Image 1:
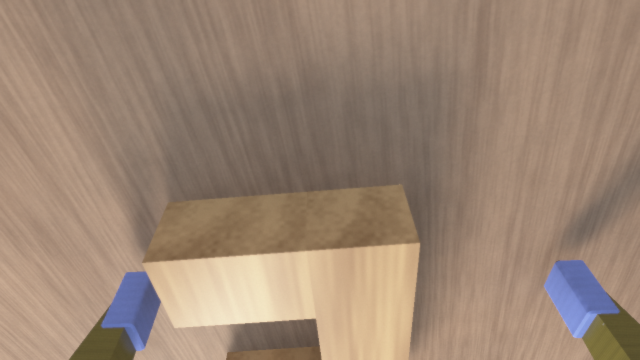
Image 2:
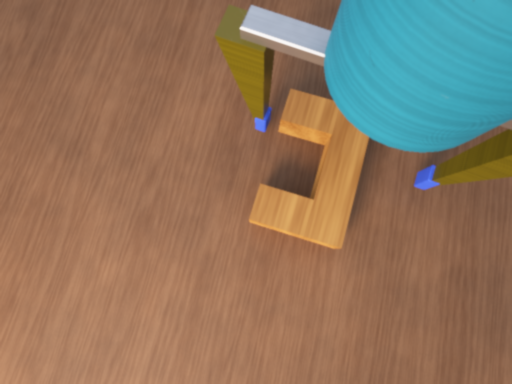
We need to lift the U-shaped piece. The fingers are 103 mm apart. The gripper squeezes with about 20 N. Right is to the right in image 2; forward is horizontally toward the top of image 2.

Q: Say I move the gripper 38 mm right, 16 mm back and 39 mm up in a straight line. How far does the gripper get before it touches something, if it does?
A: About 10 mm
